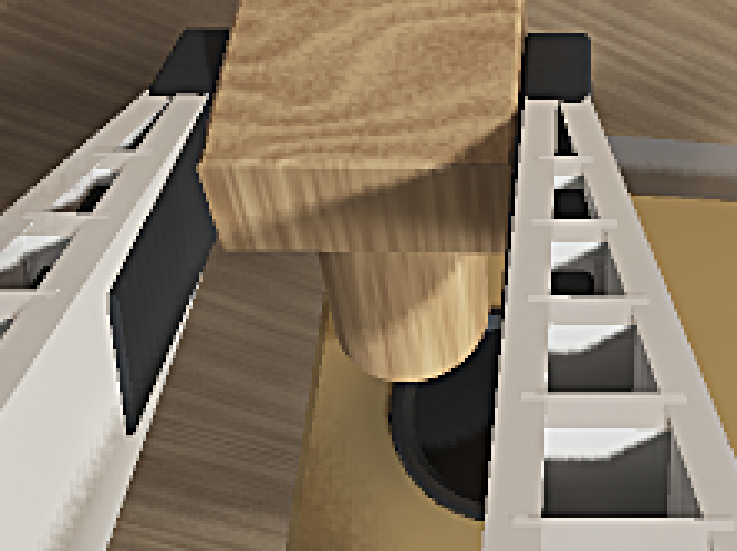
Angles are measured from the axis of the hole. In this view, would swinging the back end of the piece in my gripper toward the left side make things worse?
Yes
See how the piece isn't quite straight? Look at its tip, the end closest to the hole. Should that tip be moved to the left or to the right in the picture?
Left
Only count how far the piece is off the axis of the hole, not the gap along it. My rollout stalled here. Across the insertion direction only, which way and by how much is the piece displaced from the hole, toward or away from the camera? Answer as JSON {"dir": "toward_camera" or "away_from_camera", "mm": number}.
{"dir": "away_from_camera", "mm": 4.2}
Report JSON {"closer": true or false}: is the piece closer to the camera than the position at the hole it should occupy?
{"closer": false}
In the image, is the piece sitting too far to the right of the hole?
No
